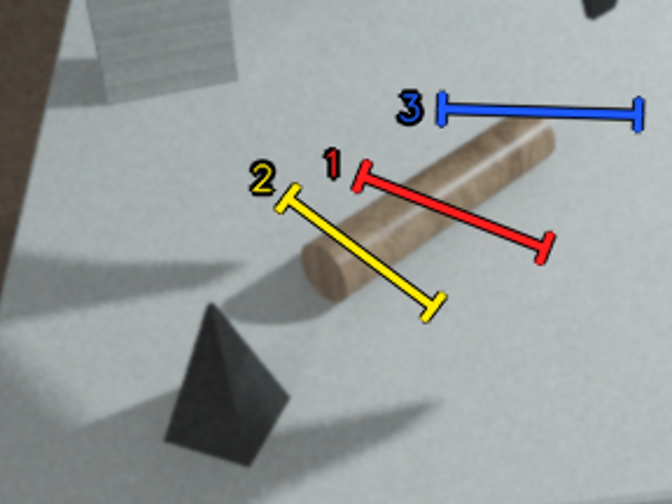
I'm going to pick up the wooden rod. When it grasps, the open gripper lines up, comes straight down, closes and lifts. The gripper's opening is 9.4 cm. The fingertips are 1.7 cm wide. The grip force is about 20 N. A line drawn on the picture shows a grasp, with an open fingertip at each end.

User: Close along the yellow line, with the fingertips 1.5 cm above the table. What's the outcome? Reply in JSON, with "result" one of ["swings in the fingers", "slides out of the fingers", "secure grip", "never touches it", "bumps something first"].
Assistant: {"result": "secure grip"}
